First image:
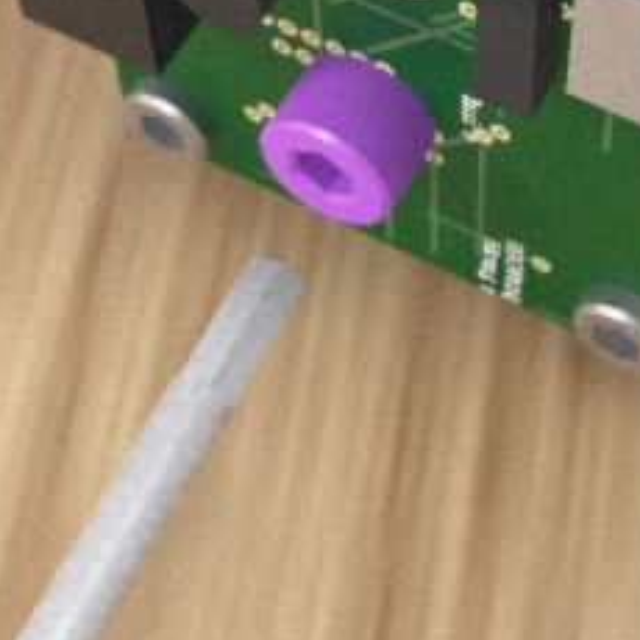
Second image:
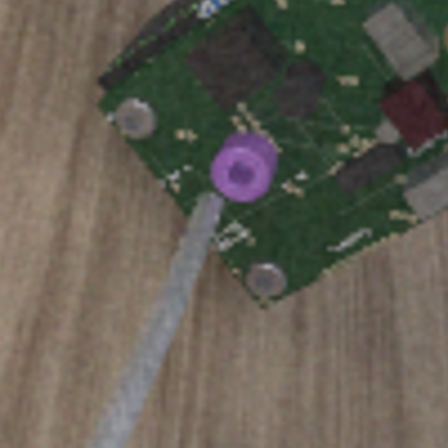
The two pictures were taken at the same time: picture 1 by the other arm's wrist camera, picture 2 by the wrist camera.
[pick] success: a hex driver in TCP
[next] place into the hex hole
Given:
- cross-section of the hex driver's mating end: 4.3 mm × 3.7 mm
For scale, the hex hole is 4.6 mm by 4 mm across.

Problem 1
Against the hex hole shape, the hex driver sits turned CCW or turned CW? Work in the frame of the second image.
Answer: CW
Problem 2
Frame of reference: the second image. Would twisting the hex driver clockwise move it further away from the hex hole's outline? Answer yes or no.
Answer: Yes
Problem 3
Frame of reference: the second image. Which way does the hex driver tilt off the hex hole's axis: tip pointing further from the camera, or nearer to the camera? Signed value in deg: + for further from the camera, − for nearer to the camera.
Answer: -1
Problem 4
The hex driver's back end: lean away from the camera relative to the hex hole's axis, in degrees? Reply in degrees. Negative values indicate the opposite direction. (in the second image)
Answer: +1
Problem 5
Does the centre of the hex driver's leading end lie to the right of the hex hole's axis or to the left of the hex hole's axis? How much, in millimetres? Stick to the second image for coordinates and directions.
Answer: left, 1.9 mm
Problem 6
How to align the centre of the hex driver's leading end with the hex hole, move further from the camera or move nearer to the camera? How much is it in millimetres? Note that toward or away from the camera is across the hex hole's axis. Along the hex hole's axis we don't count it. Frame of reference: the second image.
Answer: nearer, 3.0 mm
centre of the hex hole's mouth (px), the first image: (322, 177)
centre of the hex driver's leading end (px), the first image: (276, 272)
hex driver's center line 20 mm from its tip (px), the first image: (123, 532)
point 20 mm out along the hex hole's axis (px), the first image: (152, 427)
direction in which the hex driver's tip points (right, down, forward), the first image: [0.43, -0.79, 0.44]
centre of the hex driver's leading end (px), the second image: (211, 203)
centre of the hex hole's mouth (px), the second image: (239, 176)
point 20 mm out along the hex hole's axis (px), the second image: (203, 244)
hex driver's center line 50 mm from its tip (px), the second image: (114, 426)
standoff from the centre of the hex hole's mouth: 5.6 mm
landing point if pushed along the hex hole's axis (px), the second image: (221, 185)
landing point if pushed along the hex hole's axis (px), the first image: (320, 206)
